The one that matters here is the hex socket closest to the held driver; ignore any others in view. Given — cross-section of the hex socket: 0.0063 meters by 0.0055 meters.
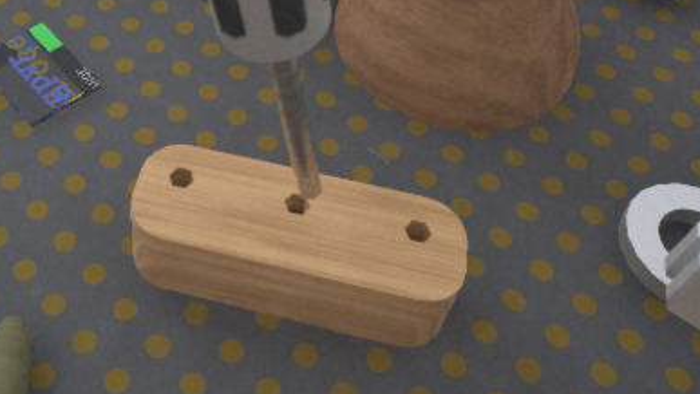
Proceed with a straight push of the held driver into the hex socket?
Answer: Not yet. Swing the held driver's top 11.9° right and 6.8° away from the camera, pivoting on its tip. Turn it 2.4° counterclockwise, as seen from its top. Shift the held driver 2.3 mm left and 3.5 mm away from the camera. Then guide it straight in.
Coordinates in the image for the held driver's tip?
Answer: [310, 190]
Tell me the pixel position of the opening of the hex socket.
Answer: [297, 204]
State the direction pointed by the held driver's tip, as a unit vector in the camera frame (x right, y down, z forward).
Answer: [0.20, 0.64, 0.74]
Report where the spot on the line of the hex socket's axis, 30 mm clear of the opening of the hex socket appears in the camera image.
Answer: [312, 126]
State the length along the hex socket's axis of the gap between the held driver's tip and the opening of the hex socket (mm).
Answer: 11.8
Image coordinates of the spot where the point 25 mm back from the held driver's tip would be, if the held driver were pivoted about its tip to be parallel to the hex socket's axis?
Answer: [324, 122]
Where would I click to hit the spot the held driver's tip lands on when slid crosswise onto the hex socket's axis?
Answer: [302, 175]
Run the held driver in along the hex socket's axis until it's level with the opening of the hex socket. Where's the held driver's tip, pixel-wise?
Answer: [304, 218]
